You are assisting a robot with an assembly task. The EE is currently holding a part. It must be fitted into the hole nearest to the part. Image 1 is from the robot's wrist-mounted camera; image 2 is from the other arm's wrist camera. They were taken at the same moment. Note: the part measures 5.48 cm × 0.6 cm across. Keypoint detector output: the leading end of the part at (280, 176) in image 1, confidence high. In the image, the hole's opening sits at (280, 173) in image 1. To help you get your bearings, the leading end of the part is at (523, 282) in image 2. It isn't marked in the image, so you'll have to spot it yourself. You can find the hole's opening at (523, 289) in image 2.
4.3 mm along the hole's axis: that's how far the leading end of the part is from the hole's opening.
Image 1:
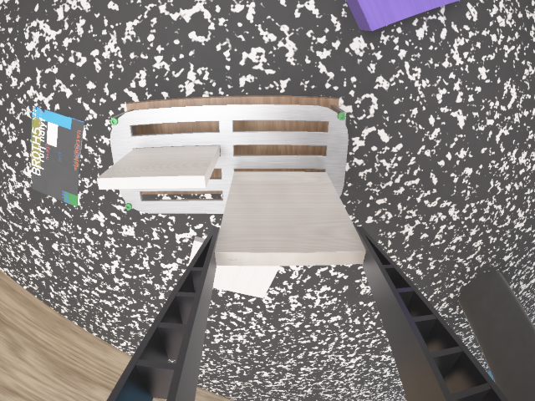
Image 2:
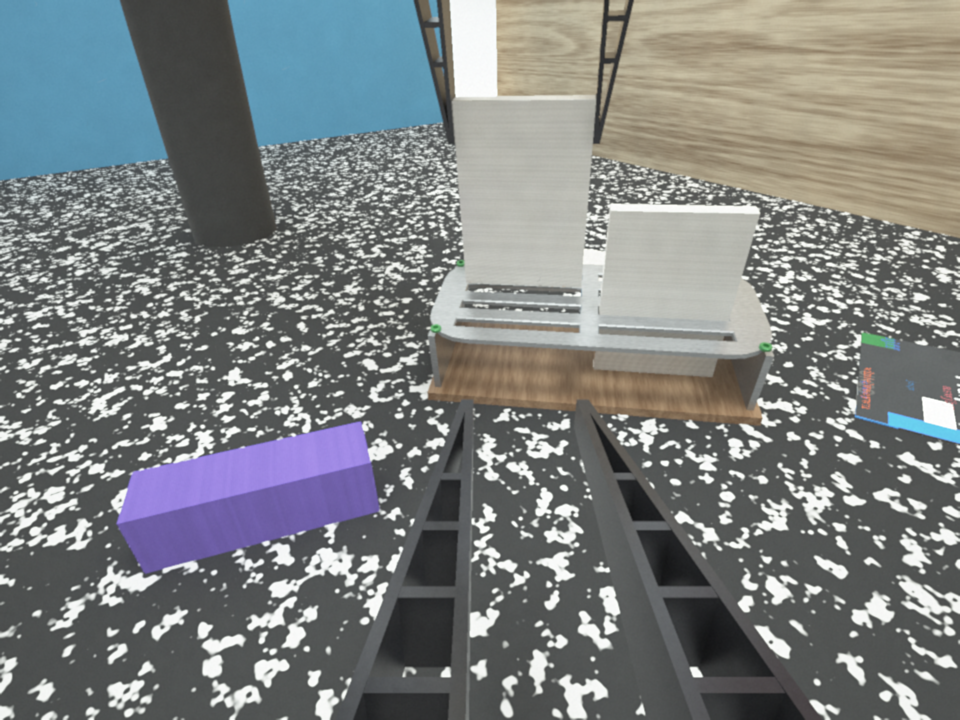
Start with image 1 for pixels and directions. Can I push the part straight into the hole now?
Yes. It's lined up and straight, so slide it straight in.
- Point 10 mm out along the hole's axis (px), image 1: (281, 179)
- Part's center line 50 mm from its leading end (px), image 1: (286, 217)
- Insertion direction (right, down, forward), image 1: [0.00, -0.45, 0.89]
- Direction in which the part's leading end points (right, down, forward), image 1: [0.00, -0.45, 0.89]
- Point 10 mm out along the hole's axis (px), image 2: (523, 271)
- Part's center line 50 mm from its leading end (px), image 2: (523, 178)
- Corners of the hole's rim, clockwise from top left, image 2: (468, 283), (581, 288), (580, 295), (466, 290)
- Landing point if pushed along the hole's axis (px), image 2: (523, 289)
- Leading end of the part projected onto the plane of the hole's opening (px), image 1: (280, 173)
